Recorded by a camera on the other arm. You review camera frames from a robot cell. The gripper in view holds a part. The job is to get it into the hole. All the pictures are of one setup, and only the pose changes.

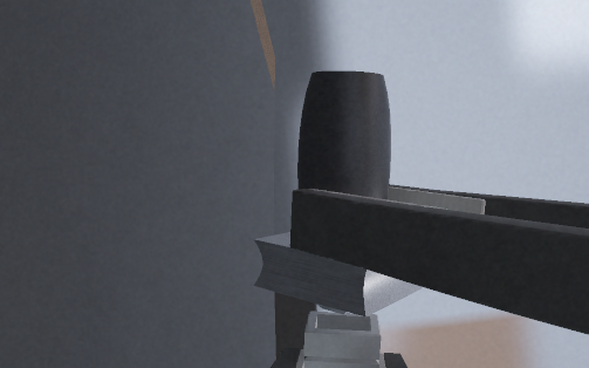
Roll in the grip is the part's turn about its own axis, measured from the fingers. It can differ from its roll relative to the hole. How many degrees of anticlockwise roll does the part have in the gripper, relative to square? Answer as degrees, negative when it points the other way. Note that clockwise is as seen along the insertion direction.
0
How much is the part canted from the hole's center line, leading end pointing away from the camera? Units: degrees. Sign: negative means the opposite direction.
0
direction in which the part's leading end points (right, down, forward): [-0.04, 0.99, 0.10]

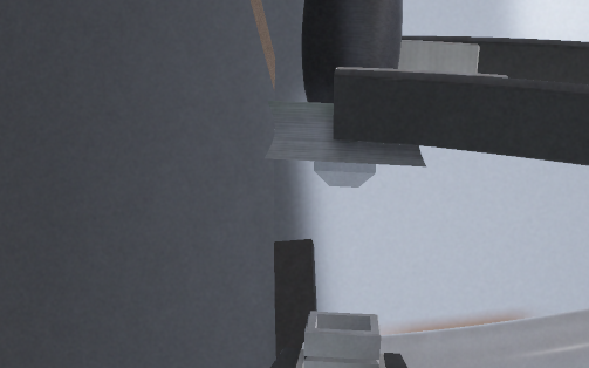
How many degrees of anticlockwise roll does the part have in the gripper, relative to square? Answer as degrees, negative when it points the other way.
+2
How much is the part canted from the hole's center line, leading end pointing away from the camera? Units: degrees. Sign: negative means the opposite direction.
-2
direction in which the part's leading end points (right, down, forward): [-0.05, 1.00, 0.07]

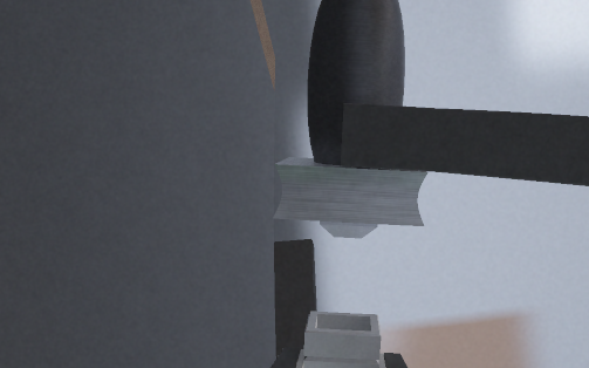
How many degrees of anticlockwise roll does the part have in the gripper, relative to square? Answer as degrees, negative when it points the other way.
0
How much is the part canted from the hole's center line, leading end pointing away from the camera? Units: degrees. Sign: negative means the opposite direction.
0
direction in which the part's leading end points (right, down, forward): [-0.05, 0.99, 0.11]

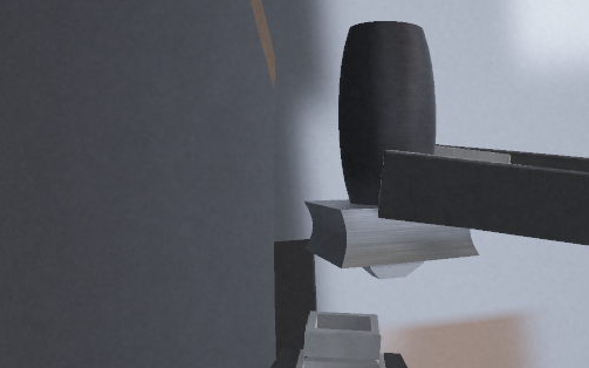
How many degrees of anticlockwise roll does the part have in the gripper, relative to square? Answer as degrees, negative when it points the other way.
+21
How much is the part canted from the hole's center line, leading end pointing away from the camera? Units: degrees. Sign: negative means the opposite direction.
-4
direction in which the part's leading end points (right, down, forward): [0.01, 1.00, 0.04]

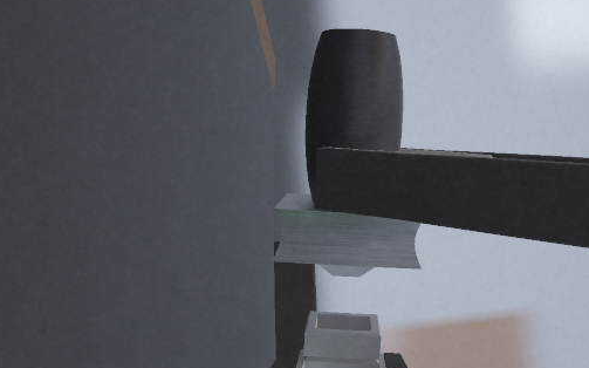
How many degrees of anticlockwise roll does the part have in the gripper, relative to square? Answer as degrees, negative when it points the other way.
+19
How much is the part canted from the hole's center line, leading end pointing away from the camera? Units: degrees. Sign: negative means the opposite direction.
0
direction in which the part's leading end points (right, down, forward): [-0.05, 0.99, 0.11]

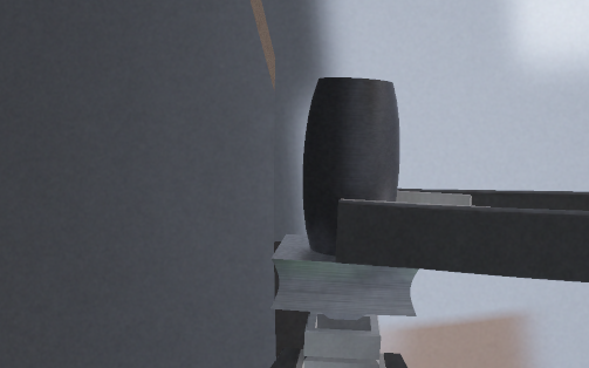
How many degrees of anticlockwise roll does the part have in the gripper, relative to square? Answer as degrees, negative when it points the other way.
0
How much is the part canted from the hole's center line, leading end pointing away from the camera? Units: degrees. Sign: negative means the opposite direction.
0
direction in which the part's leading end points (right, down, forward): [-0.05, 0.99, 0.11]

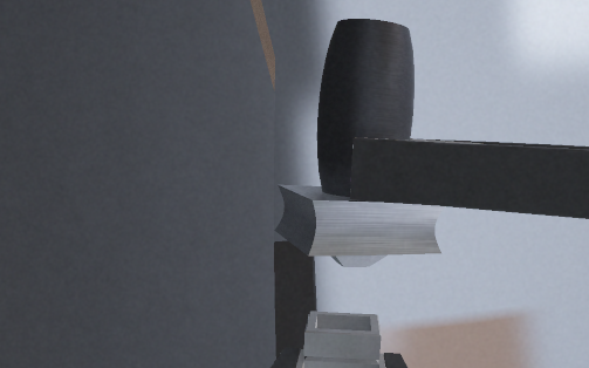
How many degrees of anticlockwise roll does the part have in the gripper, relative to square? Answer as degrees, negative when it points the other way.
+24
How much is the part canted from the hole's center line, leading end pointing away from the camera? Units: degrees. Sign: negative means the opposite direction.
-1
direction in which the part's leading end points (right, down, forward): [-0.09, 0.99, 0.09]

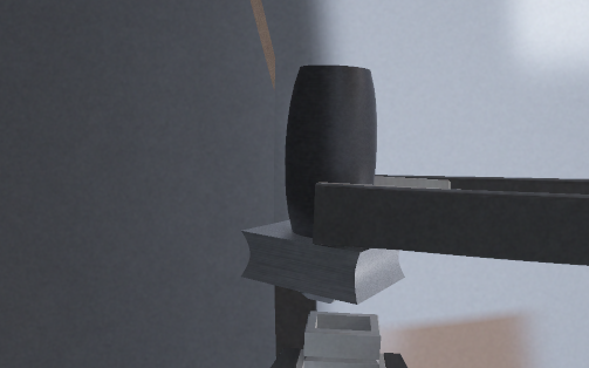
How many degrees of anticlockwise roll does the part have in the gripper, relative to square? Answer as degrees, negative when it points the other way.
-28
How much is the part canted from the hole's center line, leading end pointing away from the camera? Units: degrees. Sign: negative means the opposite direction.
0
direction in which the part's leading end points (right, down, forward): [-0.05, 0.99, 0.11]
